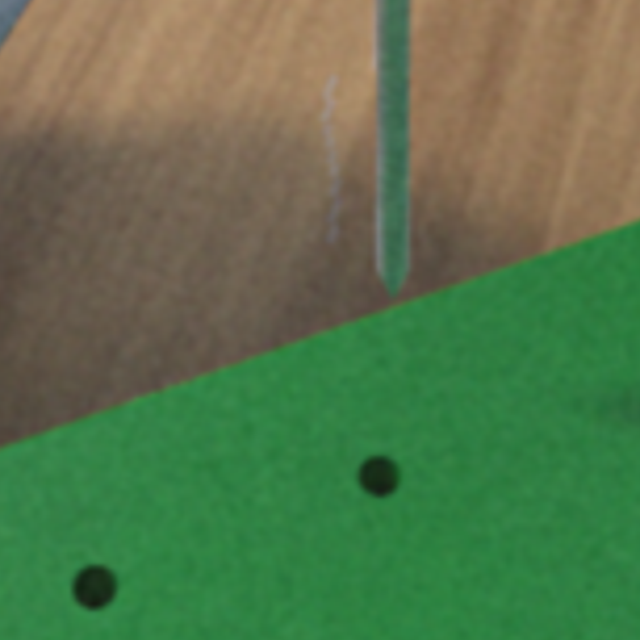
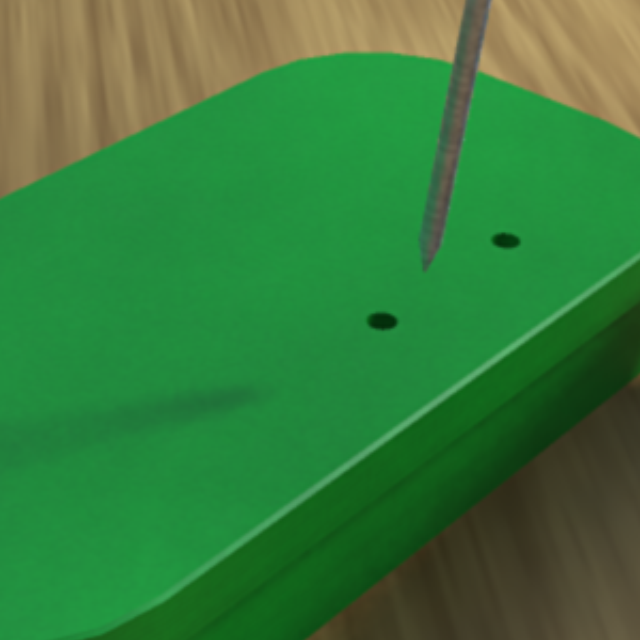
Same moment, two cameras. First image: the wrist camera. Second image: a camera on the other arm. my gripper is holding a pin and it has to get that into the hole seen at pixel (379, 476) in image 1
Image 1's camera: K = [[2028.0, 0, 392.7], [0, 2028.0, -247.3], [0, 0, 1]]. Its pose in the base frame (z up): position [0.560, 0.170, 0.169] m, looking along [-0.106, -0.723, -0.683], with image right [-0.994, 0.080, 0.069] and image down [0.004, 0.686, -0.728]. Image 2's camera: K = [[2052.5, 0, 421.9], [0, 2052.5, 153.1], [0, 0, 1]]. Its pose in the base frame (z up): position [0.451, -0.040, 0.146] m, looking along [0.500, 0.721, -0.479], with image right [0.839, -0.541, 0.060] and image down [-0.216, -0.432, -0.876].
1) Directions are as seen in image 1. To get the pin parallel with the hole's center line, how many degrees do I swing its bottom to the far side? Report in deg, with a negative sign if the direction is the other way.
5
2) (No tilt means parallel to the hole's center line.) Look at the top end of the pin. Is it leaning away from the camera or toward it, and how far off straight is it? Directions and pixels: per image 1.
Away from the camera, 5 degrees
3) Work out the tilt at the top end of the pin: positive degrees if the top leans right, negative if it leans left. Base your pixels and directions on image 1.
-5°
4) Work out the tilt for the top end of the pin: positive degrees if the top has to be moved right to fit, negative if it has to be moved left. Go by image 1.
+5°
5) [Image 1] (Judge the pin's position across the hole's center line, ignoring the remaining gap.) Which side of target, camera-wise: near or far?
Far.
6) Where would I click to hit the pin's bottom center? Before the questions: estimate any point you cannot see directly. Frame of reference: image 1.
(393, 296)
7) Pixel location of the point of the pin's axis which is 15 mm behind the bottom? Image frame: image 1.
(393, 154)
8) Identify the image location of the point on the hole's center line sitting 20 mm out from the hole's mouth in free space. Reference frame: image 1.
(399, 325)
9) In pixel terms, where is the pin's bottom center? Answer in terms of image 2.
(424, 270)
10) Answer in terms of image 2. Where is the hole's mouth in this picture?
(382, 321)
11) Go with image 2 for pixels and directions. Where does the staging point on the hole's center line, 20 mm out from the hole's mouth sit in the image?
(392, 143)
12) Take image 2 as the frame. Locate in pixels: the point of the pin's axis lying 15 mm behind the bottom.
(451, 134)
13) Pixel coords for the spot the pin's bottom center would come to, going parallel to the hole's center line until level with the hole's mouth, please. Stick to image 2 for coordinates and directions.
(417, 364)
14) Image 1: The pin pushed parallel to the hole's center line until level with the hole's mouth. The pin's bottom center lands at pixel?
(383, 374)
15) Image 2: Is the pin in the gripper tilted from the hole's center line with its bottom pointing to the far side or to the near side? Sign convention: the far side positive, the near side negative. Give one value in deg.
2
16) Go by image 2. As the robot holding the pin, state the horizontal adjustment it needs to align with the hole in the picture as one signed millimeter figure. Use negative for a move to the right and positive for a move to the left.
+3.8 mm
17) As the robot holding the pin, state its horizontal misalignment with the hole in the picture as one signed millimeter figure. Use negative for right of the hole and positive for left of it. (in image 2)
-3.8 mm
